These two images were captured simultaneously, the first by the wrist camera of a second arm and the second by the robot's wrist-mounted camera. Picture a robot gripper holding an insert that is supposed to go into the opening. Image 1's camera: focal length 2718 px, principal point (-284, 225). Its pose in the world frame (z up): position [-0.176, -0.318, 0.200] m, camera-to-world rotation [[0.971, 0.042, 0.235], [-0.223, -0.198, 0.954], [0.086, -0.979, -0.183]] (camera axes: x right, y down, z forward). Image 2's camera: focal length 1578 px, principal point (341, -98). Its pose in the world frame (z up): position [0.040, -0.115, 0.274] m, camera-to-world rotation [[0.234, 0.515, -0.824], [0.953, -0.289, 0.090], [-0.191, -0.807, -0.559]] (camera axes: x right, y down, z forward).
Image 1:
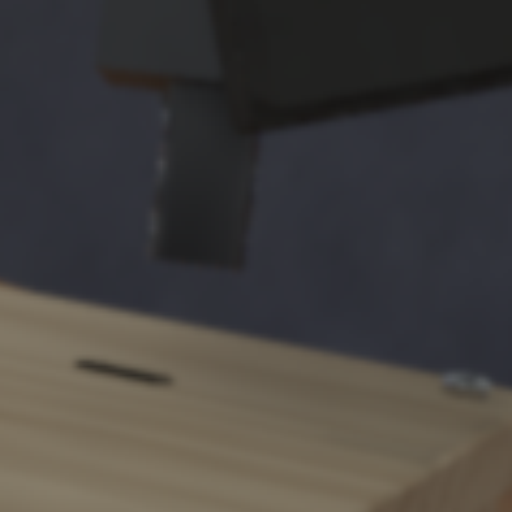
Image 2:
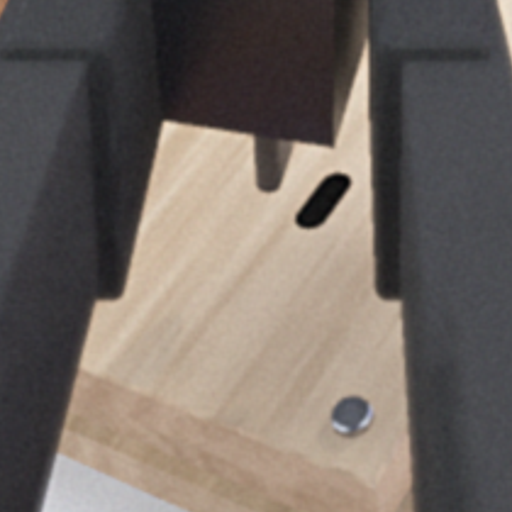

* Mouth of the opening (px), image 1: (123, 372)
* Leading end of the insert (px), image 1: (195, 265)
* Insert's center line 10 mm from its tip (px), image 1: (211, 143)
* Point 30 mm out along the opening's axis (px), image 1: (165, 14)
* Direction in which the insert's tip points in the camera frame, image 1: [-0.13, 0.99, -0.01]
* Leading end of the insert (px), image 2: (274, 167)
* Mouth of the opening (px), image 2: (323, 200)
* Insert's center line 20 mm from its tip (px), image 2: (269, 25)
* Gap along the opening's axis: 10.2 mm
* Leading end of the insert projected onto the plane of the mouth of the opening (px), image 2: (294, 233)
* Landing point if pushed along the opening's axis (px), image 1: (181, 386)

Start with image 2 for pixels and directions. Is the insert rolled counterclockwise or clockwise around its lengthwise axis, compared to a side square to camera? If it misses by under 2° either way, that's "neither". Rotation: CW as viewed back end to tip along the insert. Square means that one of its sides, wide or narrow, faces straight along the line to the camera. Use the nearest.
Clockwise

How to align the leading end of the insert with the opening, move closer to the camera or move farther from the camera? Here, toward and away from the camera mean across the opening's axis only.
Farther

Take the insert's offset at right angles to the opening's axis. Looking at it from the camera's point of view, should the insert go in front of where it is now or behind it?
behind

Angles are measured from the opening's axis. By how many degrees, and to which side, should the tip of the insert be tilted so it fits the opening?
10° to the right

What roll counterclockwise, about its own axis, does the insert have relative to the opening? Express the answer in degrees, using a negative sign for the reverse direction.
18

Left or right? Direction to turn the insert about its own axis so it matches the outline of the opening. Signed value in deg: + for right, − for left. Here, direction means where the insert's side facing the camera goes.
-18

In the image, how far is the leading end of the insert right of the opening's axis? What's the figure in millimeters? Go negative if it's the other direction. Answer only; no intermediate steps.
-4.1

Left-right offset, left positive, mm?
4.1 mm

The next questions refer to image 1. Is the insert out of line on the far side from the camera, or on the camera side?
On the camera side, 2.4 mm.
